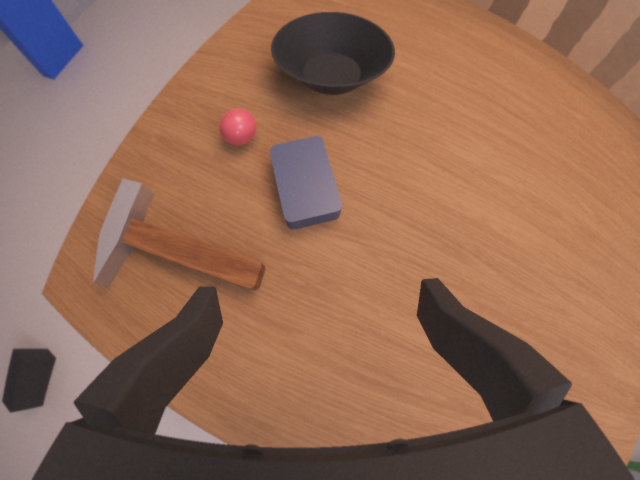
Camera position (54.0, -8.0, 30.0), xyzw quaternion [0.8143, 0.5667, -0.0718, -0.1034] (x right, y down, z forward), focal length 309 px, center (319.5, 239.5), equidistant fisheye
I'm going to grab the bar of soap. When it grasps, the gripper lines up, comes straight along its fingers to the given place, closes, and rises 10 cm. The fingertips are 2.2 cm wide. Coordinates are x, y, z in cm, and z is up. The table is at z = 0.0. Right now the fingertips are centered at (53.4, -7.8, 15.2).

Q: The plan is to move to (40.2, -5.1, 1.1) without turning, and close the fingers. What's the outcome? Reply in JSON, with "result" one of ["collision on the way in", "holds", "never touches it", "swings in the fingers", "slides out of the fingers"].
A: {"result": "holds"}

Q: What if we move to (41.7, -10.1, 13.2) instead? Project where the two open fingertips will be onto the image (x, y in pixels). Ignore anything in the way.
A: (159, 152) and (299, 139)

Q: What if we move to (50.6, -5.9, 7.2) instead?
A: (265, 268) and (394, 263)
